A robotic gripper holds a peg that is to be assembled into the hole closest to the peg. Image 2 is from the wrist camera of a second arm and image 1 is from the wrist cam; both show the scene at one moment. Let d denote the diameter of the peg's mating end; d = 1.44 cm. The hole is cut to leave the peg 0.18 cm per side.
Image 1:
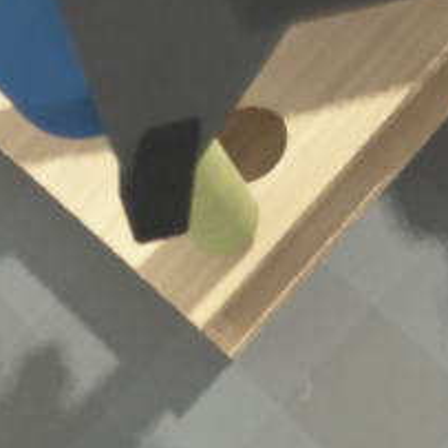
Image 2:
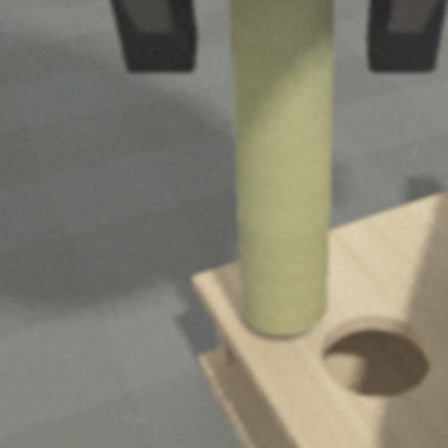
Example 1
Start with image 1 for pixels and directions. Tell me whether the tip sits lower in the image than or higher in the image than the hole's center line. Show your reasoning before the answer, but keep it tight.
Tip at (221, 218), hole at (241, 141)
Gap along the axis ≈ 3.3 mm
Pushed straight in, it lands at (226, 224)
Its miss has a component of 80.2 px toward the bottom of the picture
Scale that way ≈ 4.83 px/mm
Offset = 80.2 / 4.83 = 16.6 mm
So: lower
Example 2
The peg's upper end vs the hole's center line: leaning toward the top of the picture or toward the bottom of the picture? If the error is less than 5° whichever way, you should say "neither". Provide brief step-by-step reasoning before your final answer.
Tip at (221, 218)
10 mm back along its center line: (205, 197)
If it were straight, that would be at (205, 197)
The difference has a component of 0.0 px toward the top of the picture
At about 5.23 px/mm, that's 0.0 / 5.23 = 0.0 mm
Its upper end leans asin(0.0 / 10) = 0° that way
So: neither
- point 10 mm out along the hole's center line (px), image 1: (227, 118)
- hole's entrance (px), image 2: (376, 354)
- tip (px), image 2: (285, 304)
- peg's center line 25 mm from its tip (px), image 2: (283, 182)
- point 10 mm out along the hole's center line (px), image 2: (378, 308)
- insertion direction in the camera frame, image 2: [-0.03, 0.87, 0.49]
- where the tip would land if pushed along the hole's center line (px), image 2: (285, 318)
